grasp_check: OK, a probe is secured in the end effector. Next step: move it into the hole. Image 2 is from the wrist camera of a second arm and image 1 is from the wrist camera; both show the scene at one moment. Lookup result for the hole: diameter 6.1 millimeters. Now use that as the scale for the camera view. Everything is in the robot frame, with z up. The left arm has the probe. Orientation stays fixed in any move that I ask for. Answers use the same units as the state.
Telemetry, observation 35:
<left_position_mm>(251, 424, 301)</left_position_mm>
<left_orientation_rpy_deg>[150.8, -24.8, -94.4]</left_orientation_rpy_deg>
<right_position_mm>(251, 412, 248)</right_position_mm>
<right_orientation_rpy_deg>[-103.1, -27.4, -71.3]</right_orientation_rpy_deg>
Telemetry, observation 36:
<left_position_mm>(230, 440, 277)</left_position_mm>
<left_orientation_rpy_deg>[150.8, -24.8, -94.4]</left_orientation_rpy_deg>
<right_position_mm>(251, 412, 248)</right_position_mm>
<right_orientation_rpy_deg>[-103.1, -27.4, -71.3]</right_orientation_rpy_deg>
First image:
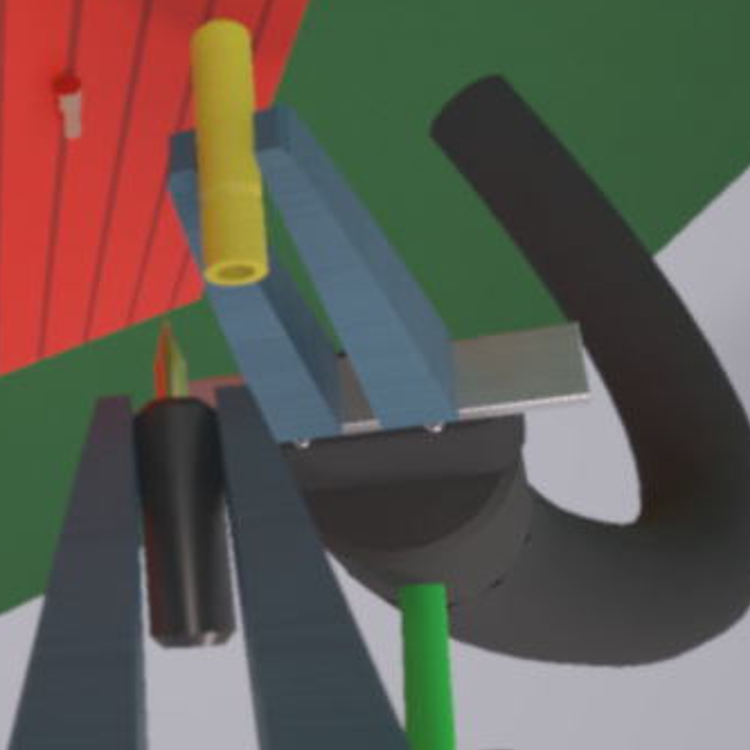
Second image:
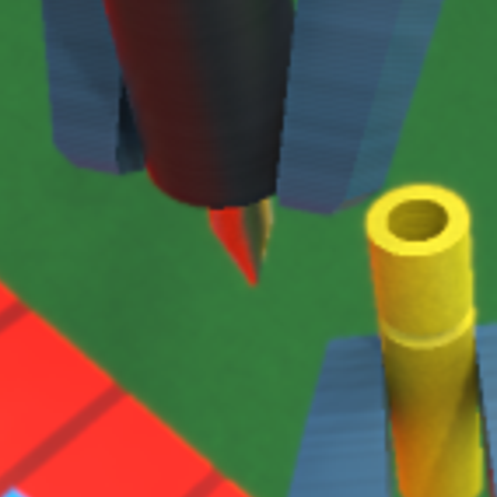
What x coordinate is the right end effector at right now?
251
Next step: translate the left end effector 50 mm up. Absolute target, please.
(230, 440, 327)
